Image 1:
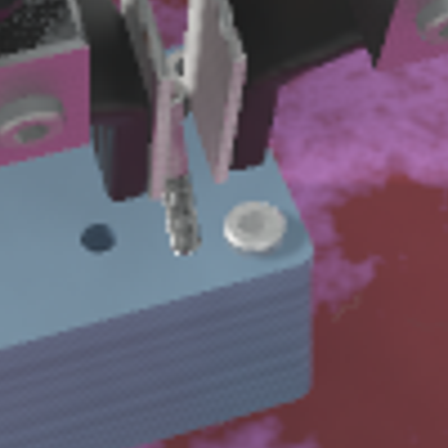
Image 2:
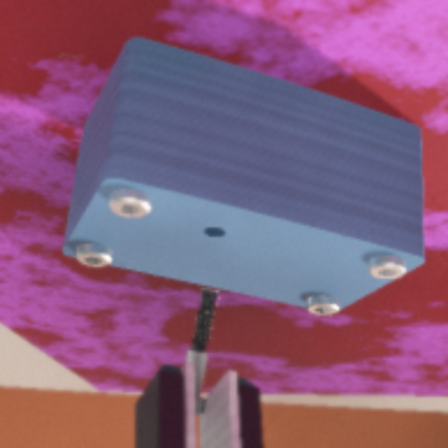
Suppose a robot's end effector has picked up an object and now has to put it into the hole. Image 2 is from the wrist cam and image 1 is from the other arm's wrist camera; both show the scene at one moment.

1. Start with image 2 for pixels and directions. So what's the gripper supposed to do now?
Swing the object's rear end 6° to the right and 17° toward the viewer, pivoting on its tip. Shift the object 18 mm away from the viewer. Then push it straight in.
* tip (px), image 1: [186, 246]
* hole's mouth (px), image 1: [99, 238]
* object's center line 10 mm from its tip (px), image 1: [172, 160]
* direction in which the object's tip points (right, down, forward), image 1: [0.08, 0.84, 0.53]
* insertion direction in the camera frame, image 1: [-0.03, 0.65, 0.76]
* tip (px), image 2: [210, 289]
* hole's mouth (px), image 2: [214, 232]
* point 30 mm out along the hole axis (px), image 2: [198, 405]
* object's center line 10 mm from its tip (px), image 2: [196, 359]
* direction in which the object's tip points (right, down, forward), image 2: [0.19, -0.98, -0.01]
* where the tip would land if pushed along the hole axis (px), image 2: [220, 183]
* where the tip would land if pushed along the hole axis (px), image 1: [194, 343]

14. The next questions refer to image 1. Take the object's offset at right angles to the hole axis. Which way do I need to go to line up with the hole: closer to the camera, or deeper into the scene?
Deeper into the scene.

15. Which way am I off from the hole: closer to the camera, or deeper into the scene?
Closer to the camera.

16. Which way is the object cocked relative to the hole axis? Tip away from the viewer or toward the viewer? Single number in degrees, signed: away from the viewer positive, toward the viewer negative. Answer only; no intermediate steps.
-18
